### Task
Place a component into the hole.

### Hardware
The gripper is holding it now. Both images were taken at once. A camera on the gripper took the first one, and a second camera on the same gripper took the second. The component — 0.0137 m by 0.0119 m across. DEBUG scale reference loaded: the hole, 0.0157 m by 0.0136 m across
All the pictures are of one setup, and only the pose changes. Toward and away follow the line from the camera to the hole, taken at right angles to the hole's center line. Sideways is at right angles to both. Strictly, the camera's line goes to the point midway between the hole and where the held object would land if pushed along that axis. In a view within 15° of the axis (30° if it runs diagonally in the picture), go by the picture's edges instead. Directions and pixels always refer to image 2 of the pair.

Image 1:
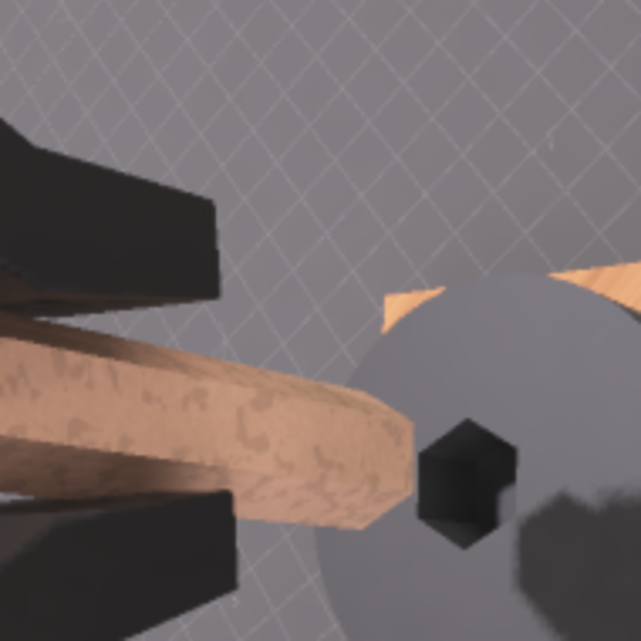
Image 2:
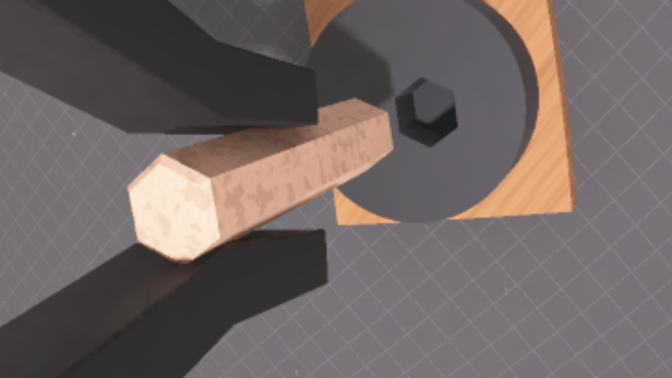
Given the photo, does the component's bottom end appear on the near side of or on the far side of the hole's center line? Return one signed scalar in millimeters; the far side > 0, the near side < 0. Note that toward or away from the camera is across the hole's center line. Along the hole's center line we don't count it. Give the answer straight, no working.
+4.5

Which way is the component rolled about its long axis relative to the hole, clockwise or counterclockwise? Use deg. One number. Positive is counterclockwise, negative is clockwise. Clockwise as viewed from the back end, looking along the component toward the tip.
+0.8

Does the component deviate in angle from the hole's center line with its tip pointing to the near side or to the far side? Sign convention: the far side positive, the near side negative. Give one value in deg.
0.0

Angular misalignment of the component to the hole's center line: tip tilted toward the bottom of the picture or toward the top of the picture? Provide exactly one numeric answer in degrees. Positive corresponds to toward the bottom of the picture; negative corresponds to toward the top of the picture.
0.0
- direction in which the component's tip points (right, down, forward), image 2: [0.56, -0.15, 0.82]
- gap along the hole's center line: 28.0 mm

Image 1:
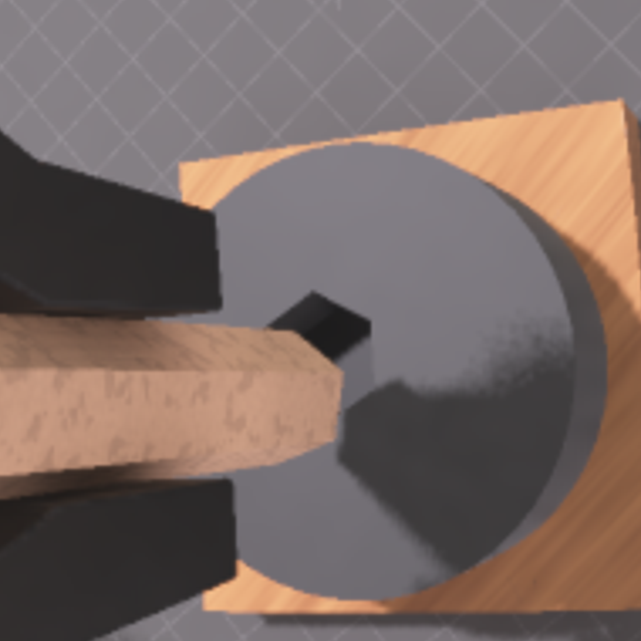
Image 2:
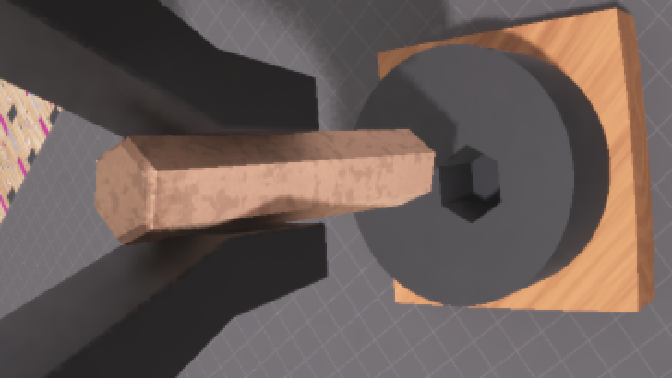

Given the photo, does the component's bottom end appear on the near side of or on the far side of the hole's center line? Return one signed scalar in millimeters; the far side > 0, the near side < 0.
+3.0

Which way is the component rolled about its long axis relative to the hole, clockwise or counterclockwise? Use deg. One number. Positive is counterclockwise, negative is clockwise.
-11.5

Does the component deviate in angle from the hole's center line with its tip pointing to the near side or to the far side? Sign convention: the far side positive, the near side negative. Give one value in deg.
+0.1

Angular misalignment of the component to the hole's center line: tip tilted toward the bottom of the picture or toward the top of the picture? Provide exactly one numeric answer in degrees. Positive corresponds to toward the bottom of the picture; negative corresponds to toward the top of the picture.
-0.2
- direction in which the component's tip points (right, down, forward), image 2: [0.76, -0.02, 0.65]
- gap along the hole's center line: 17.2 mm

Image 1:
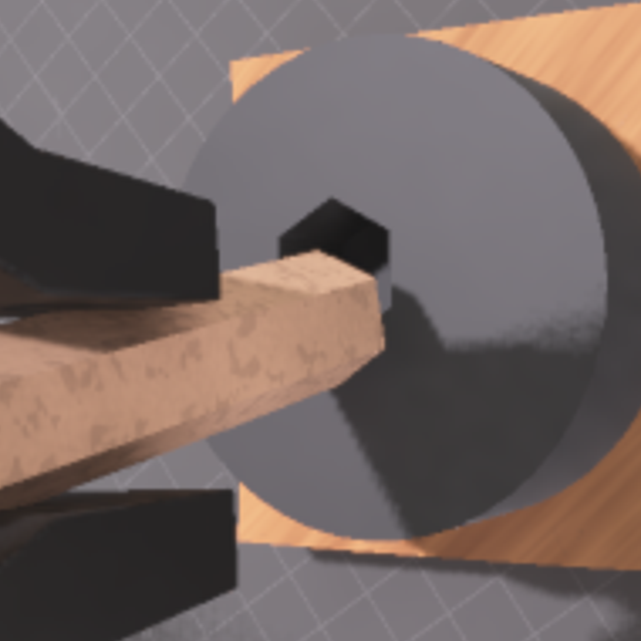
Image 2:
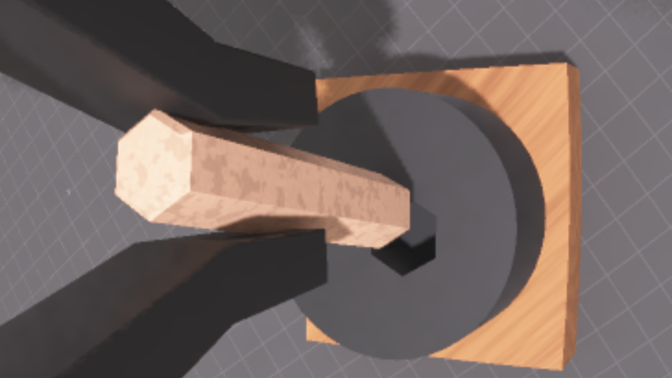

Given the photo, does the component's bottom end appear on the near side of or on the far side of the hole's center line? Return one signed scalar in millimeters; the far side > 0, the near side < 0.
+1.2

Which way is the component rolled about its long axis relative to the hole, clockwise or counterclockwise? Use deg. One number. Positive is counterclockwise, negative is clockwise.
+3.8

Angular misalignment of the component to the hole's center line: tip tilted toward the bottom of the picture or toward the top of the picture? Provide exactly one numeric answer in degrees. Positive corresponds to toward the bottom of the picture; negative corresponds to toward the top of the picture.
+9.0
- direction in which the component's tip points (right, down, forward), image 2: [0.64, 0.17, 0.75]
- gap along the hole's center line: 4.3 mm

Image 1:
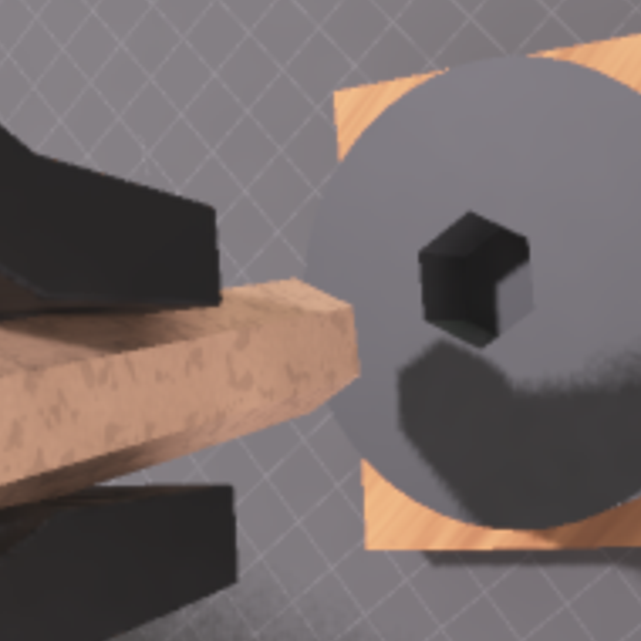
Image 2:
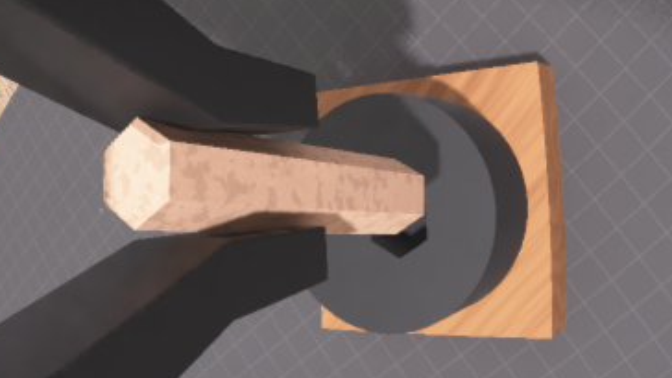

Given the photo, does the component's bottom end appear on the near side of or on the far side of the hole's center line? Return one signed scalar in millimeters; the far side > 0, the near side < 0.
-11.4

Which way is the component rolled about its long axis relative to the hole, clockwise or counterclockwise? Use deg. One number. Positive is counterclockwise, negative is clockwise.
0.0

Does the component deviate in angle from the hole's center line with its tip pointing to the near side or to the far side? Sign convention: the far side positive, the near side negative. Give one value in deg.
-2.4

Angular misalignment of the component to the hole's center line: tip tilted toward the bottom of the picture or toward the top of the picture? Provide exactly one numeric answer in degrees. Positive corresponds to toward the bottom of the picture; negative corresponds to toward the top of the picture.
+6.1
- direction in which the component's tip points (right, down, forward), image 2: [0.72, 0.11, 0.69]
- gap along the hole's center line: 21.0 mm

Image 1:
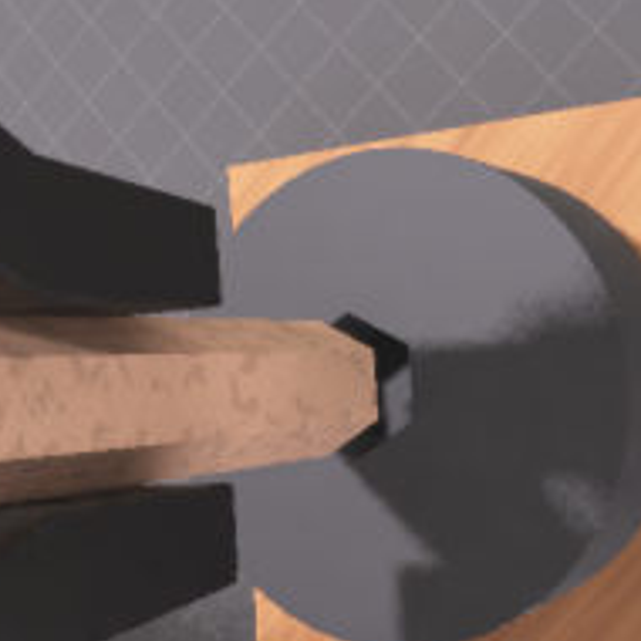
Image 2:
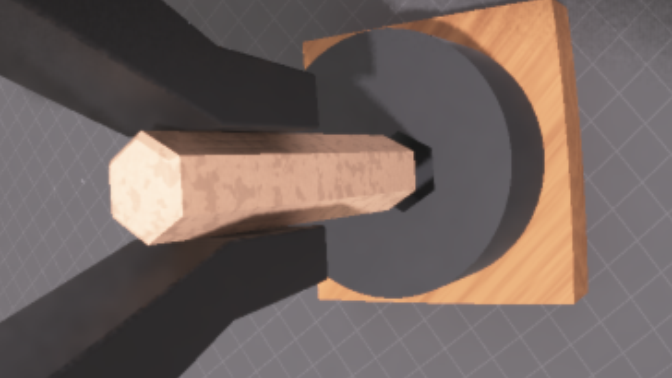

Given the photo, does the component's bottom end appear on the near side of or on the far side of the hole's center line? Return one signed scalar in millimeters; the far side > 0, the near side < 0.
0.0

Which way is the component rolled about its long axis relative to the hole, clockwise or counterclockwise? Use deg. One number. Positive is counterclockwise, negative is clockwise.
0.0

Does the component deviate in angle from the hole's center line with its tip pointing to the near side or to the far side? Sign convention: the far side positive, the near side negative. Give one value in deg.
0.0

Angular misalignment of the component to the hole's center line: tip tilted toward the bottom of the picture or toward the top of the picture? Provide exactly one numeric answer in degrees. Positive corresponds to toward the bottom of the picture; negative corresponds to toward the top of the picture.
0.0
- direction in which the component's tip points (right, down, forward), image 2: [0.67, 0.01, 0.74]
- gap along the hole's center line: 5.6 mm
